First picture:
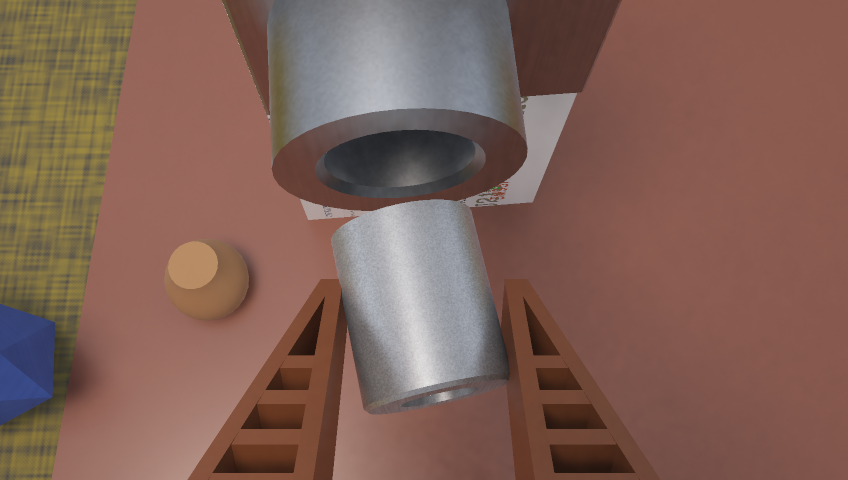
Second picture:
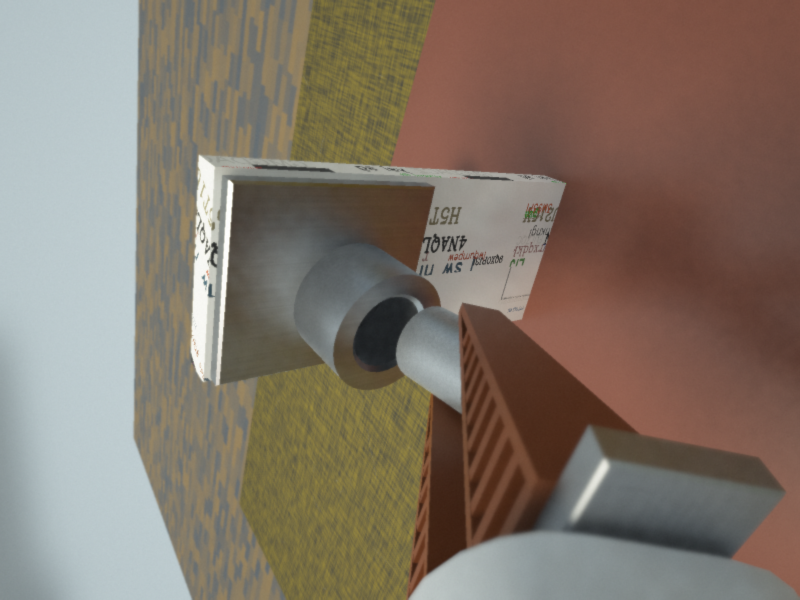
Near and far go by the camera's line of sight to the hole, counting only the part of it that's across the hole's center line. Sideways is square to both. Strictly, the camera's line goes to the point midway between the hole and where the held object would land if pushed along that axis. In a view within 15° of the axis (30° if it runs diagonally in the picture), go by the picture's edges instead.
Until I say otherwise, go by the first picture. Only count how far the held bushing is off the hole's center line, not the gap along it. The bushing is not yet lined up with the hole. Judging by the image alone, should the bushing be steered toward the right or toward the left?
Toward the right
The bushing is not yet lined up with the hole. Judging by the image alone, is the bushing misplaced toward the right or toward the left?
Toward the left
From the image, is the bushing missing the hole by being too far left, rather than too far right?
Yes
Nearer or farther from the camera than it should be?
farther
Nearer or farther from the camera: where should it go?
nearer
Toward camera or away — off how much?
9.4 mm away from the camera.
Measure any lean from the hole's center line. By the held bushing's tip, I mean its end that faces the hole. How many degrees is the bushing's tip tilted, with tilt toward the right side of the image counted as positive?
-7°
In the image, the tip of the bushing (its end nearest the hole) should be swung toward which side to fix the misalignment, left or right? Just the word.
right
